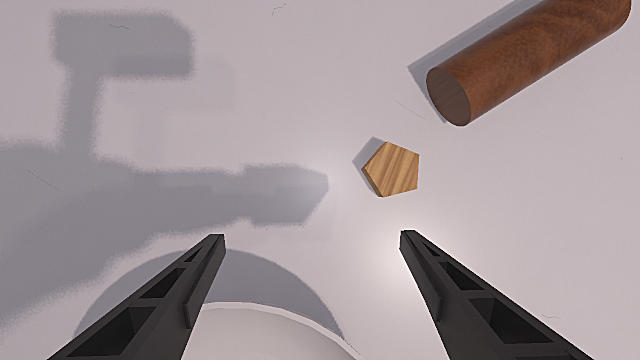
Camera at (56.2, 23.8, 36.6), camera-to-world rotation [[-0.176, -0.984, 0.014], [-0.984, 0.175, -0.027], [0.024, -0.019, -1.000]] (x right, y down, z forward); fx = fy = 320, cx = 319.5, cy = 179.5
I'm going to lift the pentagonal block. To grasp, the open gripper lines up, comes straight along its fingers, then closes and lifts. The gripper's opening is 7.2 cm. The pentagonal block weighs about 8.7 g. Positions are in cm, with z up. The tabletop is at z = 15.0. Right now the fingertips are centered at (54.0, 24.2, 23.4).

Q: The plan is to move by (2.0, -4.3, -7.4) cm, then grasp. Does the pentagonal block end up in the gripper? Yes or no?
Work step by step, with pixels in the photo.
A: Open fingertips: (317, 180) and (427, 178)
Their height above the table: 0.9 cm
Way in: clear.
The fingers overlap it by 1.1 cm from their tips.
Width at the pads: 3.0 cm
Once gripped, the pads press on it about 20° from head-on.
Weight: about 8.7 g
Center of mass: (391, 170)
The pads can hold that.
Answer: Yes

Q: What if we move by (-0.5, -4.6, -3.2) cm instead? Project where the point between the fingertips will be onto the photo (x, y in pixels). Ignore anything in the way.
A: (401, 224)

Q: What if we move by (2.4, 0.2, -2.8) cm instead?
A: (300, 184)

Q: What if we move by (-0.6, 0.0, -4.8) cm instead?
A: (314, 237)

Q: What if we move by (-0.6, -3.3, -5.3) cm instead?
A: (370, 225)
